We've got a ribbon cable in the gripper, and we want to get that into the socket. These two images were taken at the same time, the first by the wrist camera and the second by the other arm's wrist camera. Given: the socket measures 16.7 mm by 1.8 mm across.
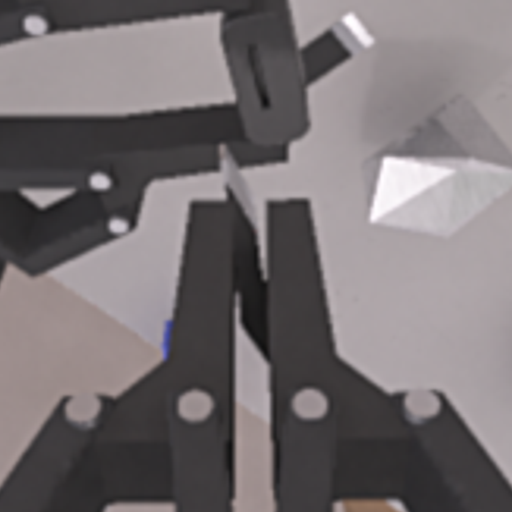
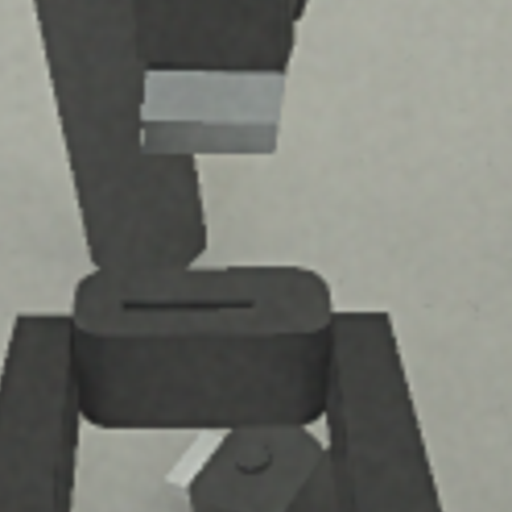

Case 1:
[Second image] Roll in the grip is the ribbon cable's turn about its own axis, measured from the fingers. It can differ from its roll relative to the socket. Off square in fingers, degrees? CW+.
-20°
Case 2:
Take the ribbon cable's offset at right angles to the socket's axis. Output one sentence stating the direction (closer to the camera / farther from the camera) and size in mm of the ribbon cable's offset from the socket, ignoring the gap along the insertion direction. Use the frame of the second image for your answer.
The ribbon cable is 5.3 mm closer to the camera.
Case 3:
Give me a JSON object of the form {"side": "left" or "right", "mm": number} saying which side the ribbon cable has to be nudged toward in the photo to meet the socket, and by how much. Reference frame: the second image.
{"side": "left", "mm": 2.7}
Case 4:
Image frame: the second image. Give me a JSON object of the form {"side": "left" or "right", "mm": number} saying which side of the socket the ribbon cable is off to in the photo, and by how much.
{"side": "right", "mm": 2.7}
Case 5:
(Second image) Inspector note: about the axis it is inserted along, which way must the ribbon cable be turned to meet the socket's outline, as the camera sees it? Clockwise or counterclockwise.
clockwise
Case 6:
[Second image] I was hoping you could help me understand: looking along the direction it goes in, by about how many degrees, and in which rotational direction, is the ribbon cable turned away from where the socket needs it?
10° counterclockwise
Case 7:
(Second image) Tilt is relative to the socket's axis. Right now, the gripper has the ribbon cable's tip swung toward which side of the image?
Left
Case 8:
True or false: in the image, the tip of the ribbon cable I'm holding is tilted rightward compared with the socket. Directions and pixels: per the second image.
False
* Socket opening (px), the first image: (259,78)
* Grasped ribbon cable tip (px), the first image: (237,170)
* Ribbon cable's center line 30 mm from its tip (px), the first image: (253,299)
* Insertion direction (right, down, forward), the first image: [-0.01, -0.62, 0.79]
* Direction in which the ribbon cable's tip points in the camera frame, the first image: [-0.10, -0.69, 0.72]
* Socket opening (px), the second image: (187,303)
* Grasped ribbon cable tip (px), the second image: (207,152)
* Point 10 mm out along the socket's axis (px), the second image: (186,239)
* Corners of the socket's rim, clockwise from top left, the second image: (123,300), (251,299), (251,307), (123,308)
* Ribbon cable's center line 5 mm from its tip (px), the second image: (212,112)
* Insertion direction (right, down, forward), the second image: [0.01, 0.84, 0.54]
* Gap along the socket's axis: 25.3 mm
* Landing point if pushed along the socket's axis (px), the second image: (208,328)
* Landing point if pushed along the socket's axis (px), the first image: (237,92)
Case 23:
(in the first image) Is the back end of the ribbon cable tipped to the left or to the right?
right
